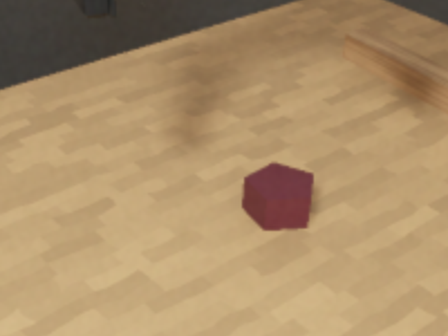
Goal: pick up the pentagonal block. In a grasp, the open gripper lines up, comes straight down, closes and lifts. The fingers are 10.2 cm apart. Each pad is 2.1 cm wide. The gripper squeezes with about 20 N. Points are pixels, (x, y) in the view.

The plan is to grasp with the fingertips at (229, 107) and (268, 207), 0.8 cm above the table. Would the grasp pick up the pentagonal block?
No.
